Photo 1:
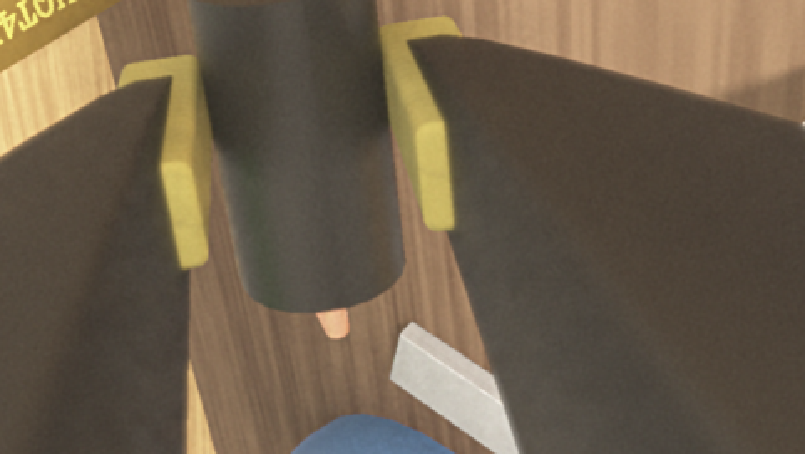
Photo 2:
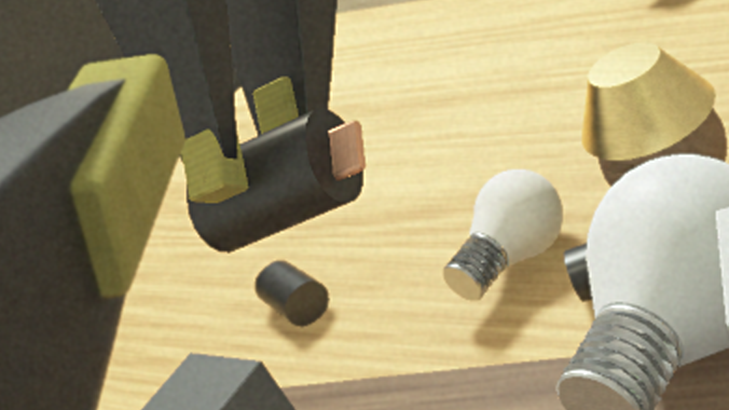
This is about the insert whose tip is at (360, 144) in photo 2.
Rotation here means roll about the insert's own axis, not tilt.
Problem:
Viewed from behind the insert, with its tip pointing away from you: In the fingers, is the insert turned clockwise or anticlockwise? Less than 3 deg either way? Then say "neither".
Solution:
Anticlockwise
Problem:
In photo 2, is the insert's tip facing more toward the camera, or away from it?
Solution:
Toward
